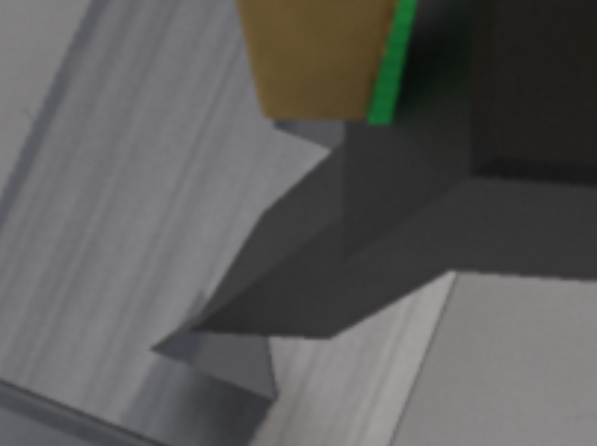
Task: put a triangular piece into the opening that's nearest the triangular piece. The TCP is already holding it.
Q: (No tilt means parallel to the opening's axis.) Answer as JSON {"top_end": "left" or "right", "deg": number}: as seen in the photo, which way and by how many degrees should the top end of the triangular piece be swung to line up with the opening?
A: {"top_end": "left", "deg": 12.2}
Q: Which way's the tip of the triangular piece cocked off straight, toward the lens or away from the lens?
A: Away
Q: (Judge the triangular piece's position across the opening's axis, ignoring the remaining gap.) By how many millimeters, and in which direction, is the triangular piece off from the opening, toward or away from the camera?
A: 1 mm away from the camera
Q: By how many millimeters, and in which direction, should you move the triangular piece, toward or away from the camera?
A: 1 mm toward the camera
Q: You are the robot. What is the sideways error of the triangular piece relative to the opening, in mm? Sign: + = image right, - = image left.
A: +2 mm
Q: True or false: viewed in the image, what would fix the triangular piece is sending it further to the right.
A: False
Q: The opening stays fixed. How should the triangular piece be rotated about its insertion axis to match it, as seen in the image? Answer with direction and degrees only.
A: clockwise 21.8 degrees
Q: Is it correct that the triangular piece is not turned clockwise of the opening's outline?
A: Yes
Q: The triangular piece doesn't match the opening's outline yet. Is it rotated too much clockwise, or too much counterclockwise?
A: It's rotated too much counterclockwise.
